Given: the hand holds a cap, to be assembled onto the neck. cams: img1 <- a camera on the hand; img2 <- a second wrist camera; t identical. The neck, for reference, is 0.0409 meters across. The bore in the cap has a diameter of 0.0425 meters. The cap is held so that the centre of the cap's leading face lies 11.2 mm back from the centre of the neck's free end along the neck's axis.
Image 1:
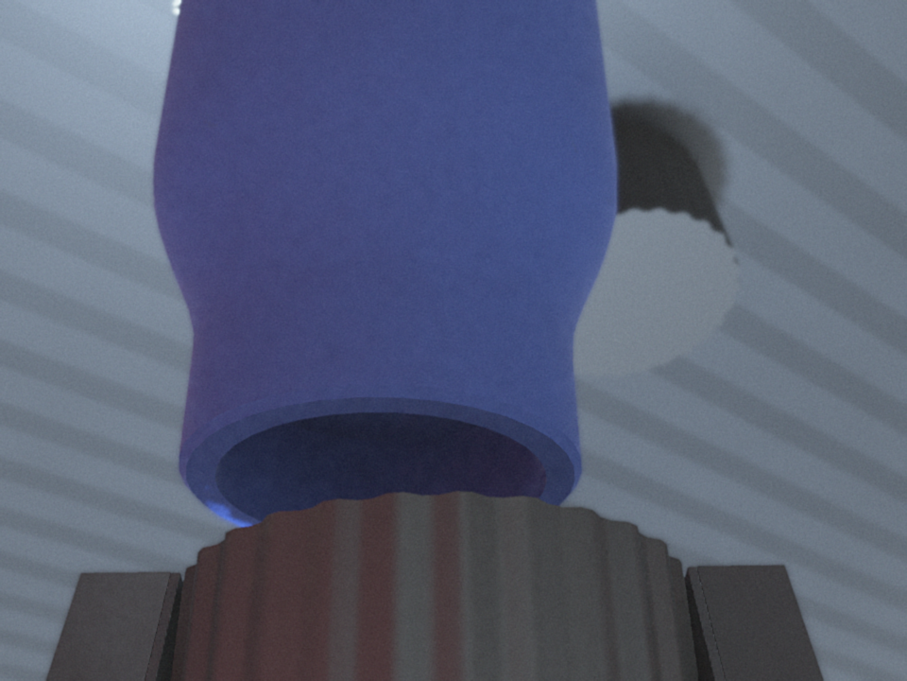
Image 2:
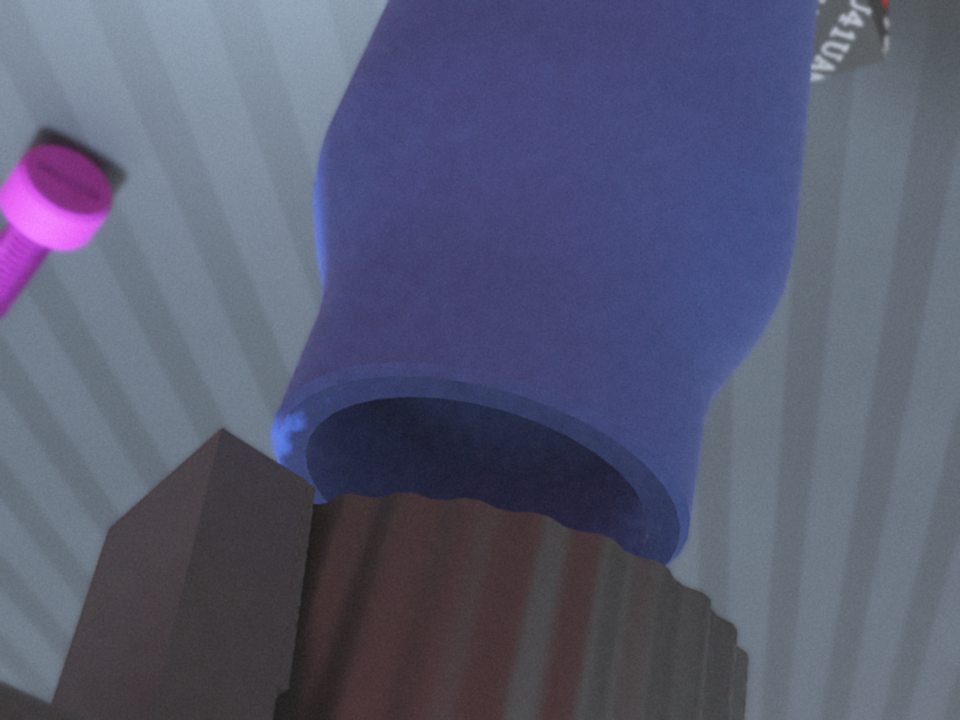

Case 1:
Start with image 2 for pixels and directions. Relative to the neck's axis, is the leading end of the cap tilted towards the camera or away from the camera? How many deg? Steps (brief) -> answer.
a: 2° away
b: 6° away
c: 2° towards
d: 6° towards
If it were straight, the cap would be seen about 68° from end-on
It's seen about 66° from end-on
Its tail end leans 68 - 66 = 2° towards the camera, so its leading end points away from the camera
So: a
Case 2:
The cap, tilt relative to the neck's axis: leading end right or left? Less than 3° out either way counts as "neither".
neither
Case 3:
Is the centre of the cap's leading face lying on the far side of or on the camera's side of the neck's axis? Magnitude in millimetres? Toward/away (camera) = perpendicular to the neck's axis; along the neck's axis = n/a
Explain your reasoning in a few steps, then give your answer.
Image 2: leading end at (483, 634), neck at (473, 501)
Image 1: leading end at (435, 595), neck at (382, 486)
Let g be the gap along the axis, d the offset away from image 2's camera, and s the offset to the right in image 2
s ≈ 4.1 mm
In image 2 it looks 11.5 mm out along the axis: 0.88 g + 0.47 d - 0.01 s = 11.5
In image 1 it looks 5.3 mm across the axis (right is positive): 0.64 d + 0.77 s = 5.3
Solving: g = 11.3 mm, d = 3.3 mm
So: Far side, 3.3 mm
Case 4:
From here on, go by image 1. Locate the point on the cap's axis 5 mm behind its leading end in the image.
(435, 646)
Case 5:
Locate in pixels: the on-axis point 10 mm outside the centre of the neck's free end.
(380, 582)
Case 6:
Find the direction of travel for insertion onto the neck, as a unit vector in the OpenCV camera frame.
[-0.02, -0.86, 0.51]
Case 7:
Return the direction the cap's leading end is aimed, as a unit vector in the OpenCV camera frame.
[-0.02, -0.84, 0.54]
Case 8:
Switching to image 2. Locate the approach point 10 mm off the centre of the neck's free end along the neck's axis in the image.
(447, 596)
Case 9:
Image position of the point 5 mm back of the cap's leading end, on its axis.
(472, 686)
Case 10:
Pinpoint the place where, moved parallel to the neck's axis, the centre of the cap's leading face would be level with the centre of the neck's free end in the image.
(510, 528)
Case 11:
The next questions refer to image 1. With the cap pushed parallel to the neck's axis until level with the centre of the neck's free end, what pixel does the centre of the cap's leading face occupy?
(434, 486)
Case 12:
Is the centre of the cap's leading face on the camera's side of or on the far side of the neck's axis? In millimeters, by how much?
Far side, 0.2 mm
